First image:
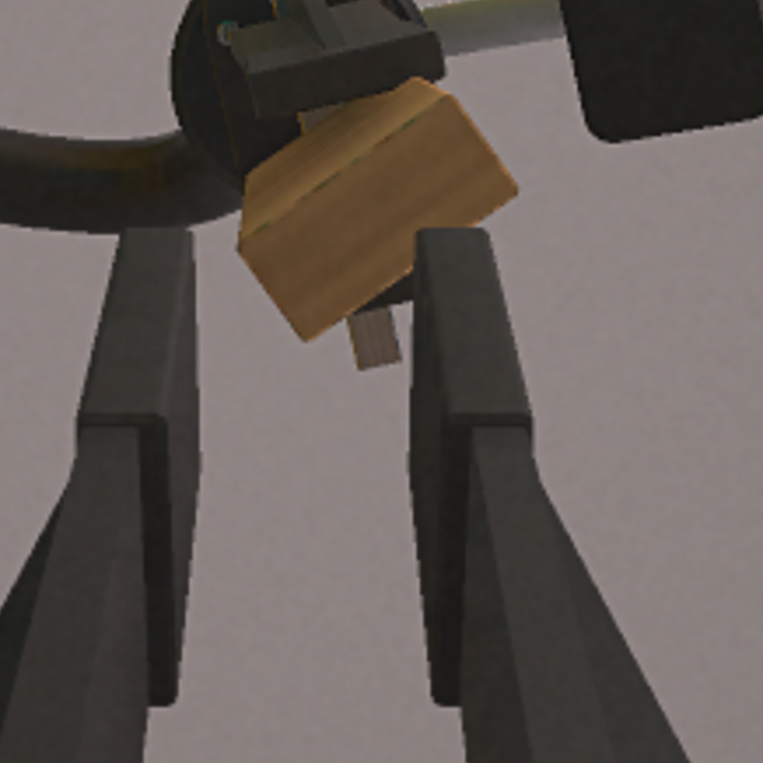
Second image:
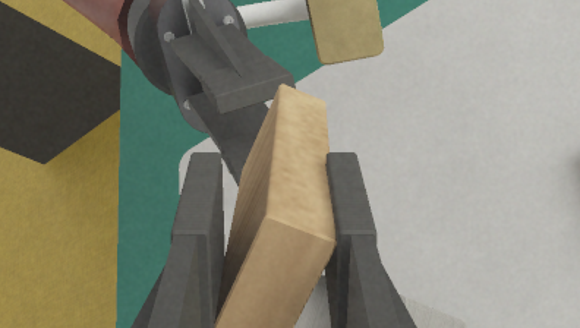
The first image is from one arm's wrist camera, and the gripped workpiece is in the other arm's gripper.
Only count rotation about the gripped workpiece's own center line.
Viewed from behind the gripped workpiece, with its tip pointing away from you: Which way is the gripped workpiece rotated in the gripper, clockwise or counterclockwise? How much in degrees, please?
clockwise, 22°

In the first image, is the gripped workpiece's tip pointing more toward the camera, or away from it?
toward

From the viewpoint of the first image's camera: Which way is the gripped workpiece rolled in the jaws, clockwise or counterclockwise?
counterclockwise

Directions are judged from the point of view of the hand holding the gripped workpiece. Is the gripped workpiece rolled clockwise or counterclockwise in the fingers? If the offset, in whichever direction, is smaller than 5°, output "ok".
clockwise

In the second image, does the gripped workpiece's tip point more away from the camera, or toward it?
away
